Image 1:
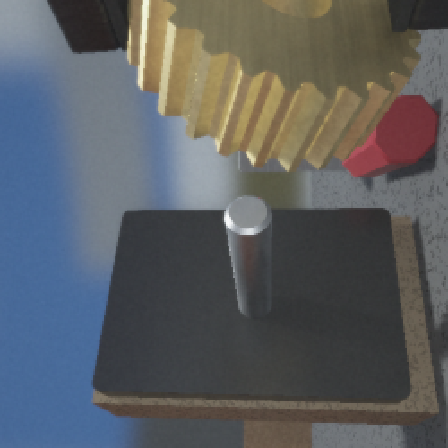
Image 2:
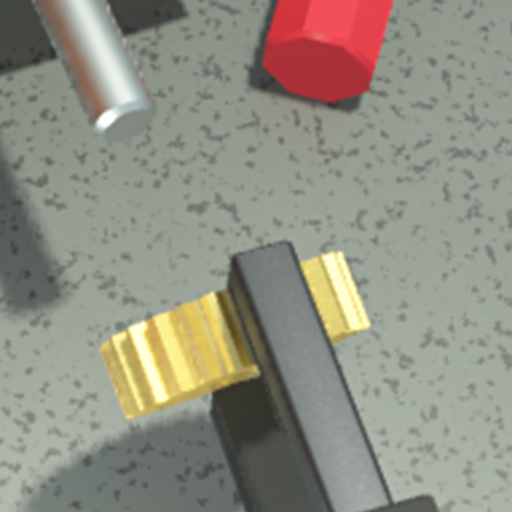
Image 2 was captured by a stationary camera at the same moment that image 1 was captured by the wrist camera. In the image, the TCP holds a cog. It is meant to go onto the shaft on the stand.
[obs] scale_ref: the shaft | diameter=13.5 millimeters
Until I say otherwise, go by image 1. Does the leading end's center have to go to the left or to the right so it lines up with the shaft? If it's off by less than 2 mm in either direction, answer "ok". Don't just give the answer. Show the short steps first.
Leading end at (259, 68), shaft at (247, 212)
Gap along the axis ≈ 40.5 mm
Pushed straight on, it lands at (262, 203)
Its miss has a component of 15.5 px to the right
Scale that way ≈ 3.56 px/mm
Offset = 15.5 / 3.56 = 4.4 mm
Answer: left
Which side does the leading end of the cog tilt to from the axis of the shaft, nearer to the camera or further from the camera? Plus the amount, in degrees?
0°
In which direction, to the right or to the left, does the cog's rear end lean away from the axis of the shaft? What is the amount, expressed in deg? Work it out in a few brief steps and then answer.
Leading end at (259, 68)
10 mm back along its center line: (277, 15)
If it were straight, that would be at (258, 14)
The difference has a component of 19.4 px to the right
At about 5.85 px/mm, that's 19.4 / 5.85 = 3.3 mm
Its rear end leans asin(3.3 / 10) = 19° that way, so its leading end points to the left
Answer: right, 19°
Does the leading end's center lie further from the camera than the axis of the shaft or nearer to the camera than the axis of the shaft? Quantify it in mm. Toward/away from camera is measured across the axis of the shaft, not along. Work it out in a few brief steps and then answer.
Image 1: leading end at (259, 68), shaft at (247, 212)
Image 2: leading end at (219, 301), shaft at (128, 125)
Let g be the gap along the axis, d the offset away from image 1's camera, and s the offset to the right in image 1
s ≈ 4.3 mm
In image 1 it looks 26.5 mm out along the axis: 0.61 g + 0.79 d - 0.02 s = 26.5
In image 2 it looks 38.0 mm out along the axis: 0.88 g + 0.1 d + 0.46 s = 38.0
Solving: g = 40.7 mm, d = 2.2 mm
Answer: further, 2.2 mm
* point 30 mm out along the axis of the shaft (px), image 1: (241, 124)
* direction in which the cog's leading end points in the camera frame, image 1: [-0.27, 0.39, 0.88]
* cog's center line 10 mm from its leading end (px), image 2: (238, 349)
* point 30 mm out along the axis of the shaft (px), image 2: (187, 250)
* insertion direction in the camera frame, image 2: [-0.35, -0.85, 0.40]
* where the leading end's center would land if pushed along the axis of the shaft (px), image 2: (139, 132)
